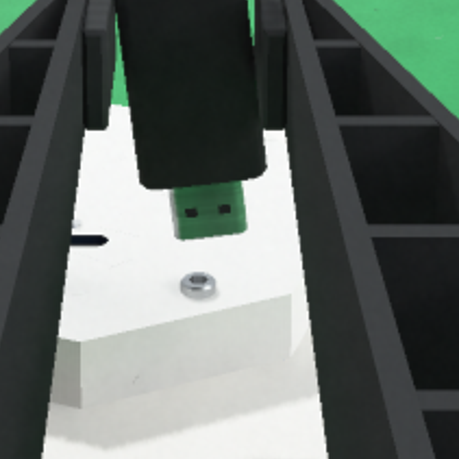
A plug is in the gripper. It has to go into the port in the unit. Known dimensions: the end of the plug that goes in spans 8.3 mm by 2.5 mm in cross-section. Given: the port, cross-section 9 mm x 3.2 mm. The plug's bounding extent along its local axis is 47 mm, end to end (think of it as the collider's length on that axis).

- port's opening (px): [72, 240]
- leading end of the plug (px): [211, 234]
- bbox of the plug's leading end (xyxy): [174, 226, 248, 241]
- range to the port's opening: 19.7 cm
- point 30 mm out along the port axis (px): [67, 11]
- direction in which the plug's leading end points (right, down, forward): [0.12, 0.97, 0.22]
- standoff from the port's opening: 10 mm
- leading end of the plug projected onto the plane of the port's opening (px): [210, 313]
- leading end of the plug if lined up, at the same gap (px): [70, 167]
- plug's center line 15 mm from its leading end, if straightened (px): [212, 108]
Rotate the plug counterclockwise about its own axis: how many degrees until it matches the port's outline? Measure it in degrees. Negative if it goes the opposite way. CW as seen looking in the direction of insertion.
+1
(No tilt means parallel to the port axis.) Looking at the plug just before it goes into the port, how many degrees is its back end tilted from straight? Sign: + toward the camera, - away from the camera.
-3°
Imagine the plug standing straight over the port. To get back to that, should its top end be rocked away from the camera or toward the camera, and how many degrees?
Toward the camera, 3 degrees.
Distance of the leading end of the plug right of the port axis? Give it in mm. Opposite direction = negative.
+16
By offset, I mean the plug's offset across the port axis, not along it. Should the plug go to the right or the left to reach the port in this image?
The left
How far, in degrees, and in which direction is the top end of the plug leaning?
7° to the left
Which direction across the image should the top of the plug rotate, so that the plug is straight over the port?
Right
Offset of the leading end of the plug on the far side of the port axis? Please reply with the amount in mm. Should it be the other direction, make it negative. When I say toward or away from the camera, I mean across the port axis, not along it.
-18
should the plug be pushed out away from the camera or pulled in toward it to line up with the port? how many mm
pushed out away from the camera, 18 mm
